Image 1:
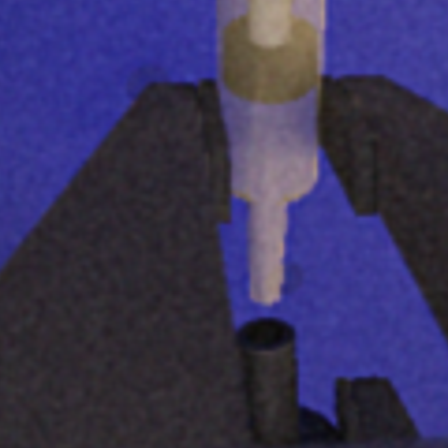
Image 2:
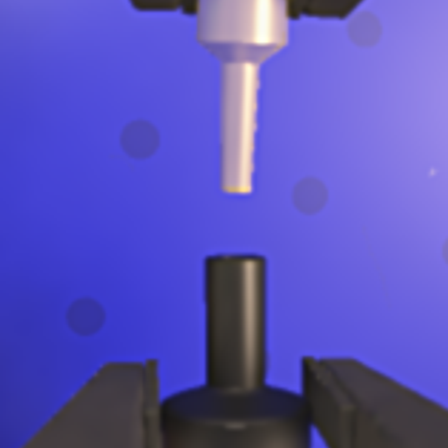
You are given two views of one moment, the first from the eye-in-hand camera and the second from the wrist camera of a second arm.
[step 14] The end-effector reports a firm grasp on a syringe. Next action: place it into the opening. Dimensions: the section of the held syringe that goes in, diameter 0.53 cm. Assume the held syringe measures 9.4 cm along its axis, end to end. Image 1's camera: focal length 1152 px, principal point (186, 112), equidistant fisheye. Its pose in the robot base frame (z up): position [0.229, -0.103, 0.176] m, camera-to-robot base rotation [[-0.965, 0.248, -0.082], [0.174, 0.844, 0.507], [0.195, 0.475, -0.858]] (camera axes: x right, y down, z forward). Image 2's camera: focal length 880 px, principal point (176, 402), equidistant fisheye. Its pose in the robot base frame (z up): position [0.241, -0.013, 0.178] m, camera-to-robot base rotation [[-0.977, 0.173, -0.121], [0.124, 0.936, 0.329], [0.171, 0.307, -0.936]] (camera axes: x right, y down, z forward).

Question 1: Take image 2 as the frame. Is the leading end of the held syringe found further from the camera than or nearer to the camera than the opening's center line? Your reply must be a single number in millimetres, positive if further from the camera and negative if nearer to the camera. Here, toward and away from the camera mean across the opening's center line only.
-3.9
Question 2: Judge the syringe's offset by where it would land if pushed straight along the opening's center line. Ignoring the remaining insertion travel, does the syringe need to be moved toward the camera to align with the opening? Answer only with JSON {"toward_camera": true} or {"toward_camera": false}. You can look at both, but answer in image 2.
{"toward_camera": false}
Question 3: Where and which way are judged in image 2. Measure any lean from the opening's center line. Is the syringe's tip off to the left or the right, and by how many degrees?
The left, 3°
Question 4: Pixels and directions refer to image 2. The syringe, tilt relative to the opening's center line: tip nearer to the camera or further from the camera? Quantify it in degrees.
9° further
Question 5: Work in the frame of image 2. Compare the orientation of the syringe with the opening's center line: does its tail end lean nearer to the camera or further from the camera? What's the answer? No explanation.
nearer
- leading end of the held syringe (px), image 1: (264, 293)
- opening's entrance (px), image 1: (265, 333)
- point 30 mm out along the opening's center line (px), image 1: (257, 153)
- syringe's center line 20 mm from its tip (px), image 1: (267, 181)
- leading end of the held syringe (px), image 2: (235, 189)
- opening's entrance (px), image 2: (235, 256)
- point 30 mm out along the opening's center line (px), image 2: (232, 56)
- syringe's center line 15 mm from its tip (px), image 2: (239, 86)
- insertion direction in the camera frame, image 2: [0.02, 0.97, 0.24]
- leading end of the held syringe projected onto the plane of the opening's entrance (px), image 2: (236, 258)
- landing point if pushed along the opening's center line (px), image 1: (267, 349)
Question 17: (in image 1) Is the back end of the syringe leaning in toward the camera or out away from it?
toward
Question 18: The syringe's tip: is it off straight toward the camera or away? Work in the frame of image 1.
Away, by 10°.
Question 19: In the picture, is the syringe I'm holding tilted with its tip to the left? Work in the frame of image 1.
Yes
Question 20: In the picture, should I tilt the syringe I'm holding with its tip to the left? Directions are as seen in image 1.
No
